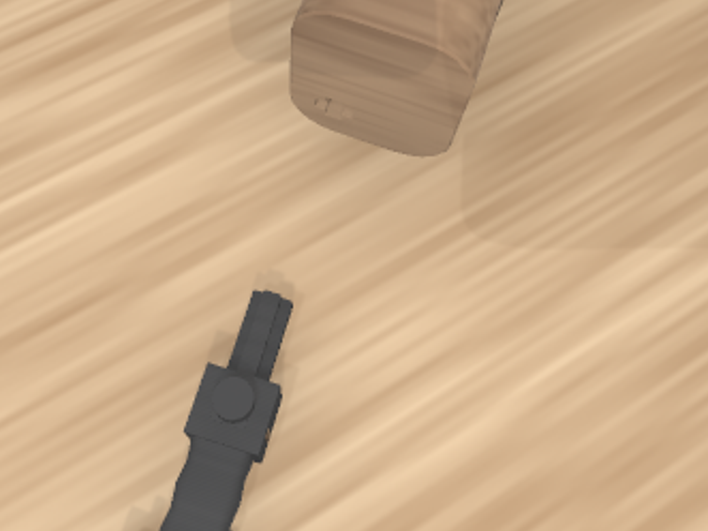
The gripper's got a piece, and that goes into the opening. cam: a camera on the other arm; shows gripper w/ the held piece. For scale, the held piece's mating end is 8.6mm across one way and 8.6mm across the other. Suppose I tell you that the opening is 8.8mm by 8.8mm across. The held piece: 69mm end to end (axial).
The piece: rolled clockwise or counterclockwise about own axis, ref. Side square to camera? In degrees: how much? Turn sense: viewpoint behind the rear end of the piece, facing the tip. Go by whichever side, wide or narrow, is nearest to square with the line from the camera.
7° counterclockwise

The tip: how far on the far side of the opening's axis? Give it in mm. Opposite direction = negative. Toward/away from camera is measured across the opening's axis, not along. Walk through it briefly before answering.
Tip at [273, 297], opening at [333, 109]
Gap along the axis ≈ 44.0 mm
Pushed straight in, it lands at [341, 119]
Its miss has a component of 7.2 px away from the camera
Scale that way ≈ 1.89 px/mm
Offset = 7.2 / 1.89 = 3.8 mm
Answer: 3.8

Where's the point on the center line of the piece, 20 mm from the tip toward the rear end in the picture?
[242, 391]

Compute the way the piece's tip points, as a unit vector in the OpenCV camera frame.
[0.28, -0.85, 0.44]

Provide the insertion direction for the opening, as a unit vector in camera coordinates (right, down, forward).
[0.32, -0.84, 0.43]

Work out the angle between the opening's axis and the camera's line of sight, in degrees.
64

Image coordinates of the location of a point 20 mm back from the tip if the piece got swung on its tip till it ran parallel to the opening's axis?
[238, 390]

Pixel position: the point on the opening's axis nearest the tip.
[264, 289]
